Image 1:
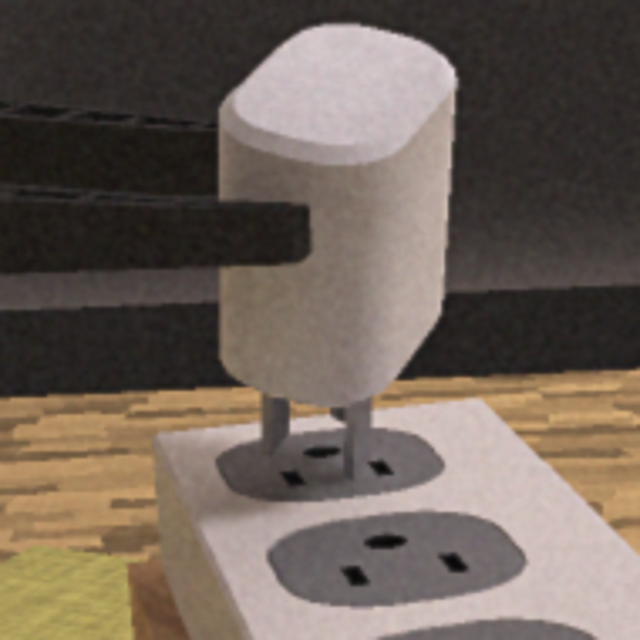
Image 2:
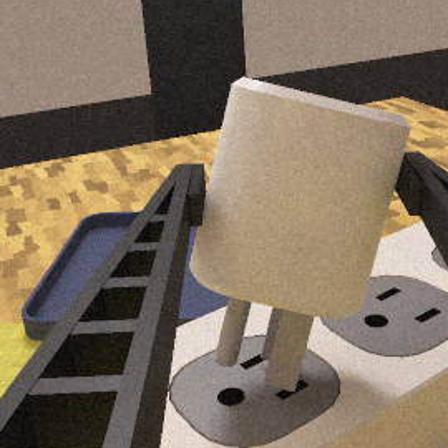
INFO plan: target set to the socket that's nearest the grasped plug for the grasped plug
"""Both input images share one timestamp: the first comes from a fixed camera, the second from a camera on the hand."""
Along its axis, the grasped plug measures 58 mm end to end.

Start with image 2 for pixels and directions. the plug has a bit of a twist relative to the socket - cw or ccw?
cw

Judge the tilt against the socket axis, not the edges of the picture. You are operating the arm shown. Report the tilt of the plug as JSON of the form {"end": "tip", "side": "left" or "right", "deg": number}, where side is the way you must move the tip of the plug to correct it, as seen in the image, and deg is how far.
{"end": "tip", "side": "right", "deg": 17.2}

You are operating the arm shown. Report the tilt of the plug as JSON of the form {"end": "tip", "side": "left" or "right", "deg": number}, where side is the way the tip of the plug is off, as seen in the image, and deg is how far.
{"end": "tip", "side": "left", "deg": 17.2}

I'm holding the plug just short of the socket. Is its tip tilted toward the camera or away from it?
Toward the camera.

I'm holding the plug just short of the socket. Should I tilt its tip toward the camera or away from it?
Away from the camera.
